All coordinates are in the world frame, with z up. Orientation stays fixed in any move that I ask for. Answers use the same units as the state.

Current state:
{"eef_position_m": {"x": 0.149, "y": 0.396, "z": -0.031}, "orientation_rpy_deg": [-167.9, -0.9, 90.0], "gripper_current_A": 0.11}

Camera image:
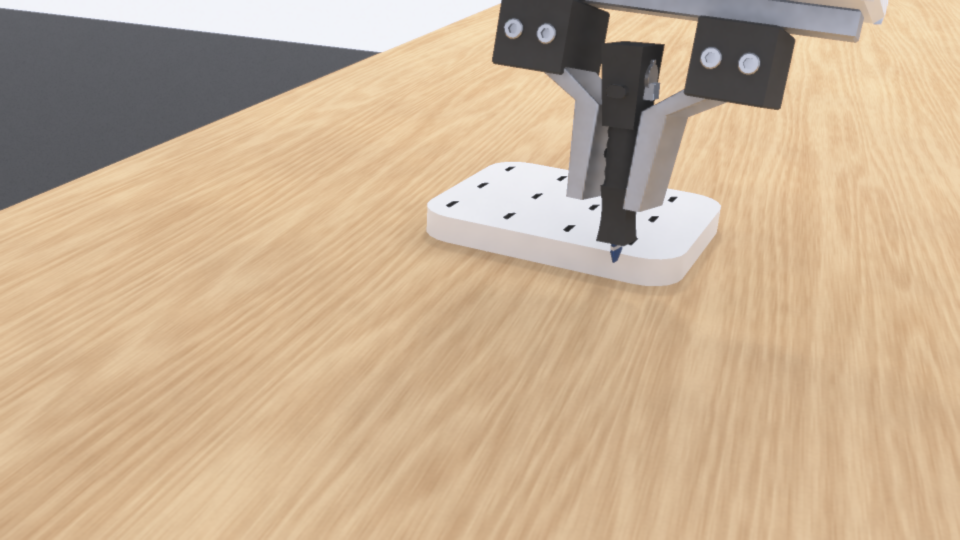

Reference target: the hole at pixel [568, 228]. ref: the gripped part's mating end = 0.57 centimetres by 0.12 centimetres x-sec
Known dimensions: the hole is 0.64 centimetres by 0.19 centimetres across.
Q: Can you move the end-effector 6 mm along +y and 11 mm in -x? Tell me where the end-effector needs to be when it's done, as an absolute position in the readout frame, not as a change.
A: {"x": 0.138, "y": 0.402, "z": -0.031}
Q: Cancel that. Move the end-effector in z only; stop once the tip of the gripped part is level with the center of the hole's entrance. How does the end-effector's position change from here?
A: {"x": 0.000, "y": 0.000, "z": 0.000}
